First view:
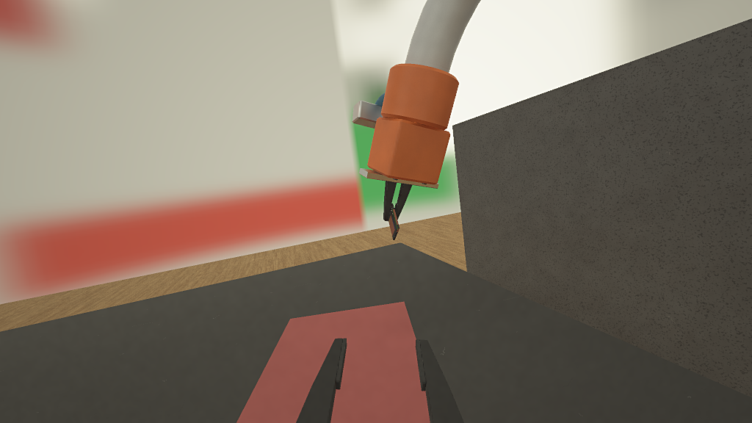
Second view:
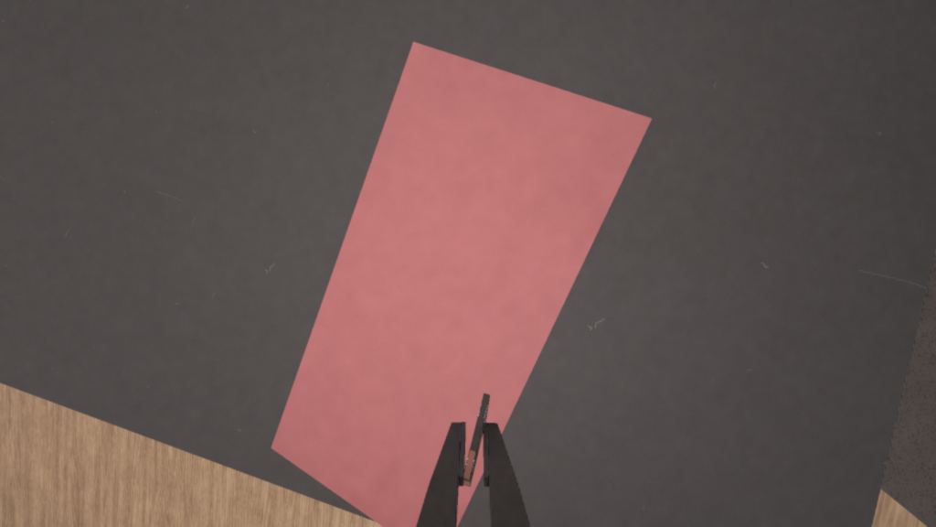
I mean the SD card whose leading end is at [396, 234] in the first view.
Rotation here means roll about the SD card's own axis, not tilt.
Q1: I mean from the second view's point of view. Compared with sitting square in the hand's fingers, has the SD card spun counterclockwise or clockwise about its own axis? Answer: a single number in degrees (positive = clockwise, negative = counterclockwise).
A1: 15

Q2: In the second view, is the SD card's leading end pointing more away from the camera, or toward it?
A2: Away

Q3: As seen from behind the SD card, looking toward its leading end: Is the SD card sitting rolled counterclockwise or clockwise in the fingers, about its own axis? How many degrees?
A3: 15° clockwise
